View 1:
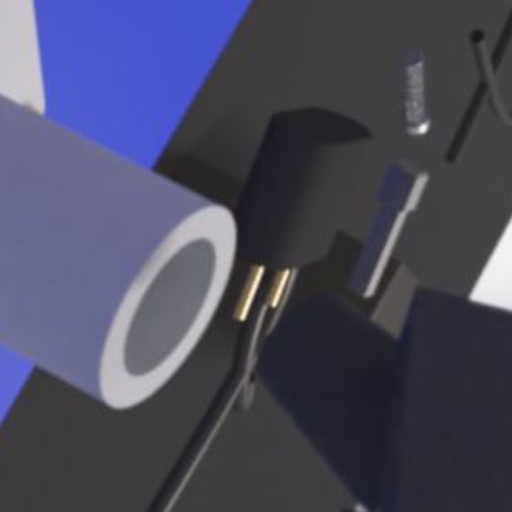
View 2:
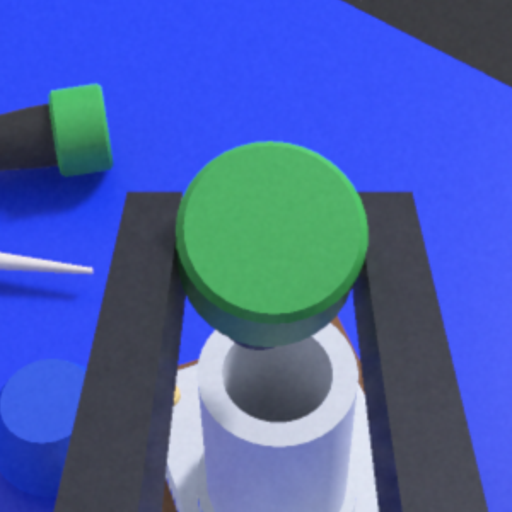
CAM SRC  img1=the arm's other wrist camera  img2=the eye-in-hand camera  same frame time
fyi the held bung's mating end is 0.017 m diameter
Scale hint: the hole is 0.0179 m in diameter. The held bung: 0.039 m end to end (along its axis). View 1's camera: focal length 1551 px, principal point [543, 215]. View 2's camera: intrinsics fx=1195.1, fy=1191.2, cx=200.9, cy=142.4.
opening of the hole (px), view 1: [171, 307]
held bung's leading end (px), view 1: [300, 339]
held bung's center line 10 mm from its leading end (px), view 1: [357, 393]
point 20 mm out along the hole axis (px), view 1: [318, 385]
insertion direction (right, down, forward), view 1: [-0.88, -0.43, 0.20]
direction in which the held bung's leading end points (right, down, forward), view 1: [-0.70, -0.56, 0.44]
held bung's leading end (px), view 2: [258, 307]
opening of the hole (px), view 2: [277, 372]
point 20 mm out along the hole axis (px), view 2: [277, 304]
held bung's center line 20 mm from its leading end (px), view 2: [264, 271]
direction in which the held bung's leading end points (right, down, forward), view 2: [0.00, 0.38, 0.92]
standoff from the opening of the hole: 16 mm
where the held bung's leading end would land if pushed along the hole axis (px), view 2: [259, 360]
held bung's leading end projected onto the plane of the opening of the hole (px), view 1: [186, 279]

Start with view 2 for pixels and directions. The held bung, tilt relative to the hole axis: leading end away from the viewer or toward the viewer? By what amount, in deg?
19° away

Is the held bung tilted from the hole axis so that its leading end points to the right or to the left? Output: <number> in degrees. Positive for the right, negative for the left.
-3

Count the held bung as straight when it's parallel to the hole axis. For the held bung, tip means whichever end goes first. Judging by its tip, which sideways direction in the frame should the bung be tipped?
Right

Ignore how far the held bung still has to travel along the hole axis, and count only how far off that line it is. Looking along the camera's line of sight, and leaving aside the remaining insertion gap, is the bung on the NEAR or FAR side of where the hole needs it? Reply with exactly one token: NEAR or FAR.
FAR

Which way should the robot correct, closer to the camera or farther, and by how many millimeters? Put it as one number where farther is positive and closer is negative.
-2 mm
